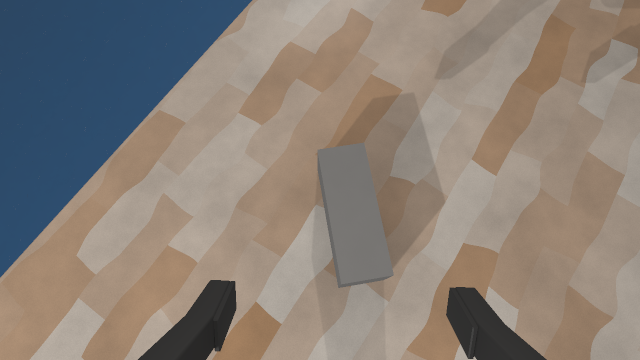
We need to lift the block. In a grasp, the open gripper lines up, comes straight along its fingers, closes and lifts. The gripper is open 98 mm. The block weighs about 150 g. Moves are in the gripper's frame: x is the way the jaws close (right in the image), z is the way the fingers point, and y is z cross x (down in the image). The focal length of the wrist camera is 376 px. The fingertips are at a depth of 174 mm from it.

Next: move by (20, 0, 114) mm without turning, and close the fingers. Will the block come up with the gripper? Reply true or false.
true
